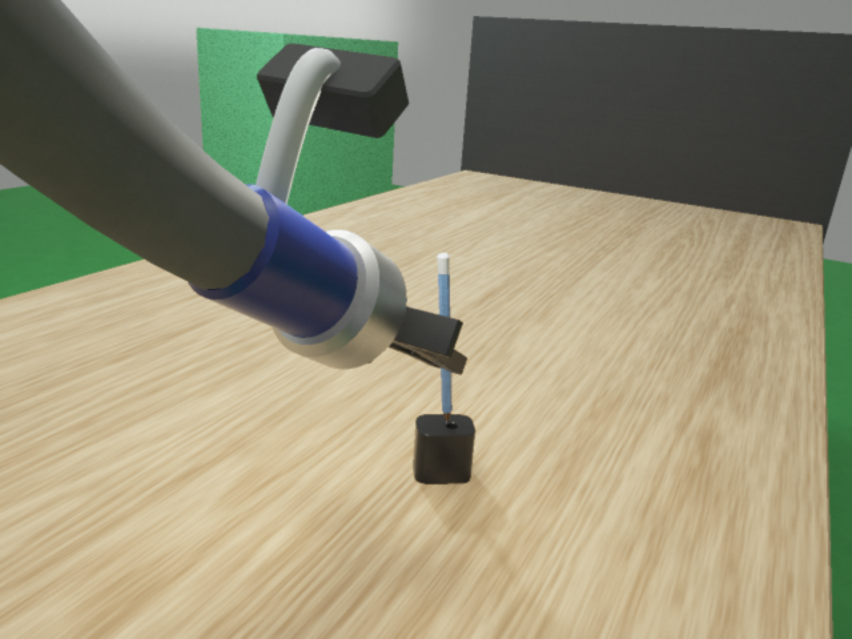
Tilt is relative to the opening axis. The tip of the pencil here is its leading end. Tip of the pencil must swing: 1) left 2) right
1
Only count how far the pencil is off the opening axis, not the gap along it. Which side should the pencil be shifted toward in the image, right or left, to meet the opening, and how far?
Right, 3.1 mm
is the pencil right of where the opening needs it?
no
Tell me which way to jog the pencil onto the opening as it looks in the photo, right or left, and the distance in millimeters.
Right, 3.1 millimeters
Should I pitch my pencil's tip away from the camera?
No.
